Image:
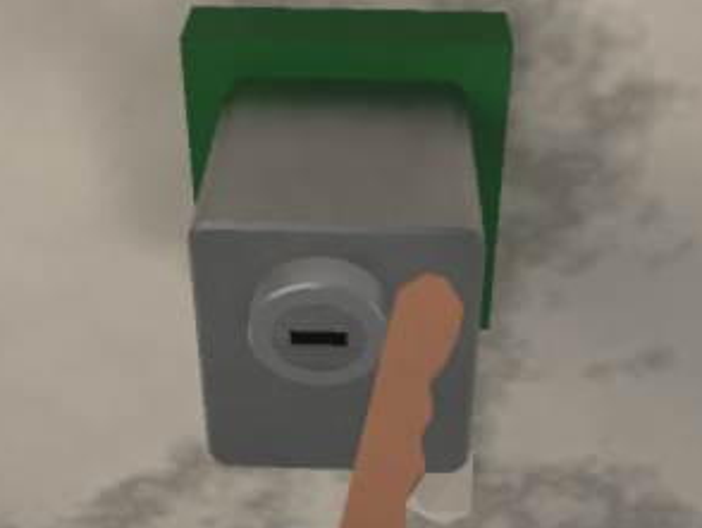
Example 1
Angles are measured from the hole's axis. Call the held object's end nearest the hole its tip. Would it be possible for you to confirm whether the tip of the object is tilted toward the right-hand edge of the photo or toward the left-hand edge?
It is tilted toward the right-hand edge.
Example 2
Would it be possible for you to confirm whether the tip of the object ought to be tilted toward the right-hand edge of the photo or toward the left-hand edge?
It ought to be tilted toward the left-hand edge.
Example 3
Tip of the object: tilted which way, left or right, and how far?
13.3° to the right
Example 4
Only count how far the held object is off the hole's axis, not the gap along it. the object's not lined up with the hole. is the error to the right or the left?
to the right
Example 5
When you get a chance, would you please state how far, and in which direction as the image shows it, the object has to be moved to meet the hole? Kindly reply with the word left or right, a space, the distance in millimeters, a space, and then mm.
left 15.2 mm
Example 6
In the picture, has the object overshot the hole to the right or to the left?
It has overshot to the right.
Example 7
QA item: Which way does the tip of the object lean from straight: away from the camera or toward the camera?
The tip leans 15.6° toward the camera.
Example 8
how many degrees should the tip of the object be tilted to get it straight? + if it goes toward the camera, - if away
-15.6°
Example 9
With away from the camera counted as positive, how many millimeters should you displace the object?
25.2 mm
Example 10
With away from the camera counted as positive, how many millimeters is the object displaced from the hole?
-25.2 mm
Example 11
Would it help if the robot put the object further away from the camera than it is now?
Yes
